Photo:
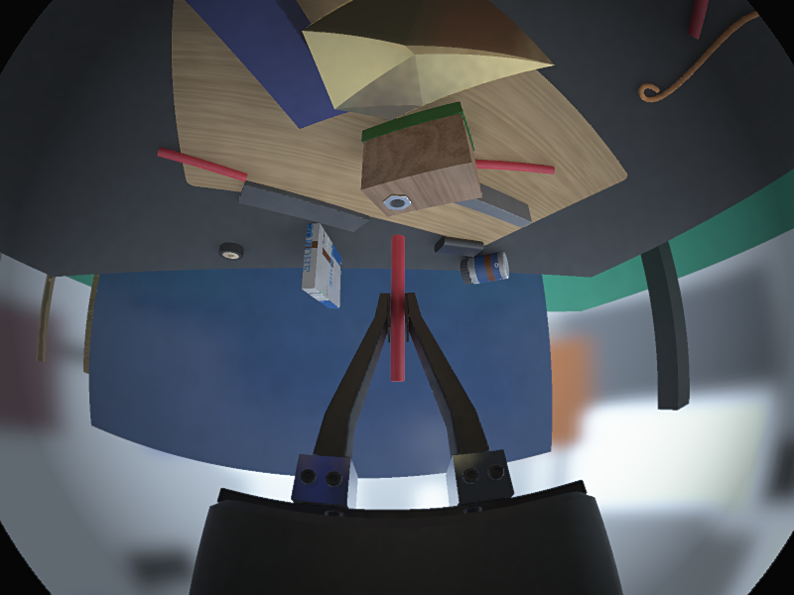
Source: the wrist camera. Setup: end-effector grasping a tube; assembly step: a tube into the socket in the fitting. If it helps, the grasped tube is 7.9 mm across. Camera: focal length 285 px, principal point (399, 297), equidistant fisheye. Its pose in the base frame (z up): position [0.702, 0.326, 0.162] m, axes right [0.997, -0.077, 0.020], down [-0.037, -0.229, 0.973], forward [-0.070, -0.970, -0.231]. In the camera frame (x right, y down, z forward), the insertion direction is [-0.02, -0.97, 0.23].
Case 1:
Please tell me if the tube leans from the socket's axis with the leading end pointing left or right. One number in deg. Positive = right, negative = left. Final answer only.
+1
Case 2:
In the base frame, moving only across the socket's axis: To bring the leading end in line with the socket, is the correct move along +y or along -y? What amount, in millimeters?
-y, 1 mm
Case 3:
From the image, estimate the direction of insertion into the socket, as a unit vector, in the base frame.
[0.00, 0.00, -1.00]
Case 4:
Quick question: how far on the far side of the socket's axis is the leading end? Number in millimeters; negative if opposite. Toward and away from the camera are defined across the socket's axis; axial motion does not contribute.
-1
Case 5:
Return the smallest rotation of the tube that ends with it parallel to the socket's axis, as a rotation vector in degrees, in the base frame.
[1, 1, 0]
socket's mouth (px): (397, 203)
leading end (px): (398, 237)
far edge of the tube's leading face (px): (398, 240)
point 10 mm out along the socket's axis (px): (397, 216)
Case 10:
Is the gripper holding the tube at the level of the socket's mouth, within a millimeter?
no
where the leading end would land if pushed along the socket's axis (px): (397, 202)
